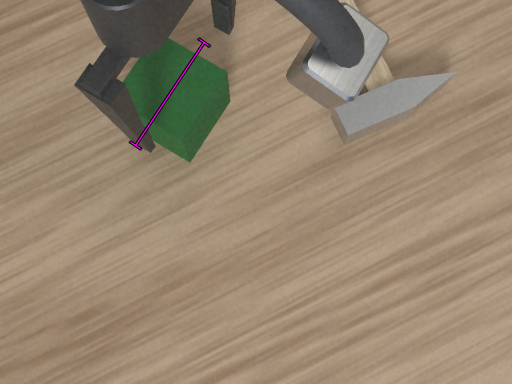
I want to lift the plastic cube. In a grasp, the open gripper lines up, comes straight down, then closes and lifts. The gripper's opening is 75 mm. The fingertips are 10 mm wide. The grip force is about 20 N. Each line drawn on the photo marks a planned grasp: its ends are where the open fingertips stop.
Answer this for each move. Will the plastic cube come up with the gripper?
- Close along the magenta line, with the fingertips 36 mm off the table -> Yes.
